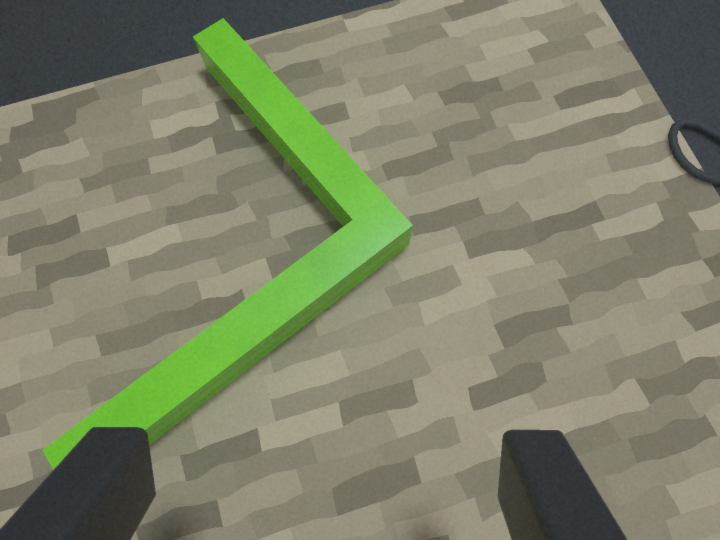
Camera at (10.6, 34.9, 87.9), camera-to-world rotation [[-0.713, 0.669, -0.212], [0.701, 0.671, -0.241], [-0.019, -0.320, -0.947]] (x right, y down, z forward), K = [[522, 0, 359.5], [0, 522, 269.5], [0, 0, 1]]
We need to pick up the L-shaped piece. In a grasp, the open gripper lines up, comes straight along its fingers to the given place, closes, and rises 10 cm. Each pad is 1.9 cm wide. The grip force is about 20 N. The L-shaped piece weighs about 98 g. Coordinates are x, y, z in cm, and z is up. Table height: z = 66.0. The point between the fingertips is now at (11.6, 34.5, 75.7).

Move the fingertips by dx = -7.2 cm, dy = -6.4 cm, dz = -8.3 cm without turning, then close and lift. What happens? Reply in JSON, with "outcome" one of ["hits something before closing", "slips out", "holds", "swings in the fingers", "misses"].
{"outcome": "holds"}
